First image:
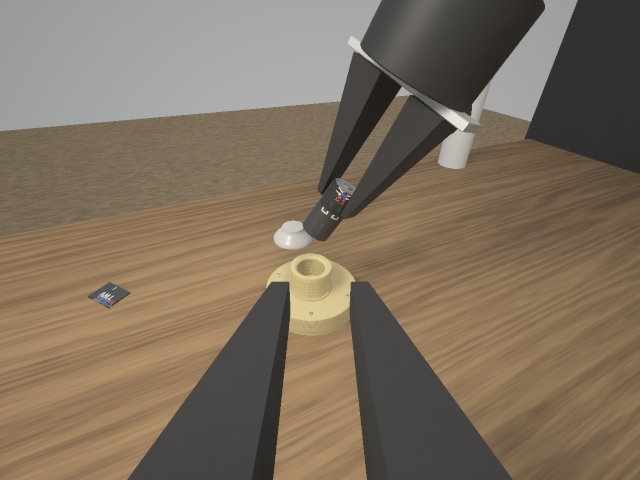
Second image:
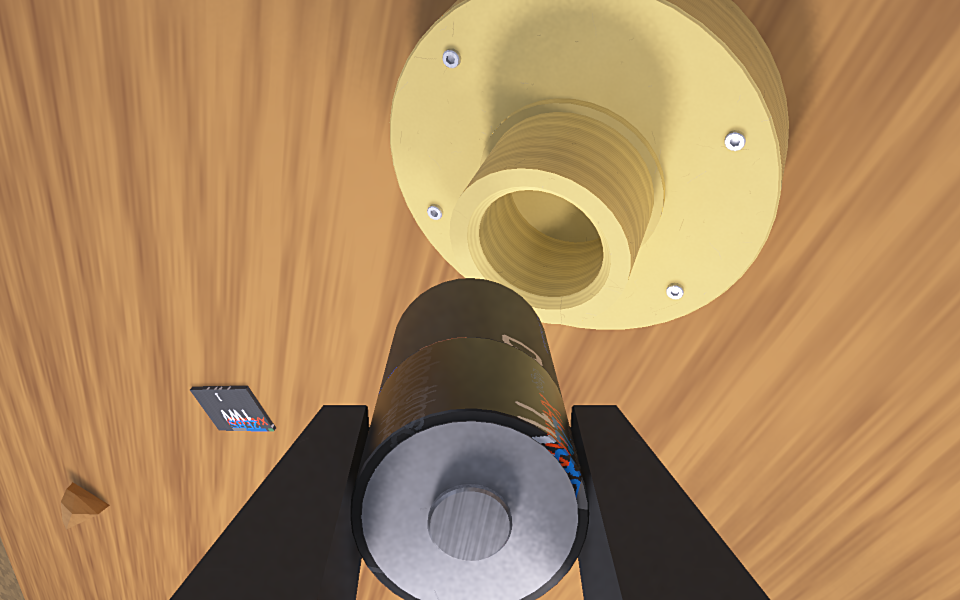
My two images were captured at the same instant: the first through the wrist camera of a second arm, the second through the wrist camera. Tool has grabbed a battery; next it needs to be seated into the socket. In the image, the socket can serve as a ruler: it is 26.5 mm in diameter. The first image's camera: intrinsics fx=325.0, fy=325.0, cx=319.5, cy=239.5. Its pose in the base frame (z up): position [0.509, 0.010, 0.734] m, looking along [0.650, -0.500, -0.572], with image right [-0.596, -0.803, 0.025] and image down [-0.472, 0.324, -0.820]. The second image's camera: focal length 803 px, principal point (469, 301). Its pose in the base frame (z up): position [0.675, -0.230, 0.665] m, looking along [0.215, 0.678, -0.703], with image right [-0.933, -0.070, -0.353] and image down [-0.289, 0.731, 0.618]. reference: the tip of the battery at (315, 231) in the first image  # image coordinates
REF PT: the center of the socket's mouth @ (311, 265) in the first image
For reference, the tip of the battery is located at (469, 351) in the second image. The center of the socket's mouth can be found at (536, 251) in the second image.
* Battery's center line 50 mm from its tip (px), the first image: (347, 187)
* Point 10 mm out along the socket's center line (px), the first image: (311, 257)
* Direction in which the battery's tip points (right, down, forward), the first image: [-0.54, 0.70, 0.47]
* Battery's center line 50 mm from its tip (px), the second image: (469, 519)
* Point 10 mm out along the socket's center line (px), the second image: (521, 280)
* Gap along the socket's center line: 36 mm
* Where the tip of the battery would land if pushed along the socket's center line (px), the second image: (534, 231)
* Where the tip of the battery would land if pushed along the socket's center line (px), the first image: (314, 263)

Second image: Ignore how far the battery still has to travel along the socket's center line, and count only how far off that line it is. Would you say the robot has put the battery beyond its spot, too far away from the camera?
No

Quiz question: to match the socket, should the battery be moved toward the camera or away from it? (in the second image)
Away from it

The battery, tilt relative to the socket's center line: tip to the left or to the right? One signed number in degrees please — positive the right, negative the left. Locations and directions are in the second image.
-10

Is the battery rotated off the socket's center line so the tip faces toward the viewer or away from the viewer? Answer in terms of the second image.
Away

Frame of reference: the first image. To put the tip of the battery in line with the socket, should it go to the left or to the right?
Left

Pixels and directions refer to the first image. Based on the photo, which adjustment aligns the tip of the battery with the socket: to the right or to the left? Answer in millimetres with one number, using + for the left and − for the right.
3

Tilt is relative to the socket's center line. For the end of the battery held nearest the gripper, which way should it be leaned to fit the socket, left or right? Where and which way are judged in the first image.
left

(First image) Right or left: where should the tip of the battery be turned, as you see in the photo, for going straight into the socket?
right
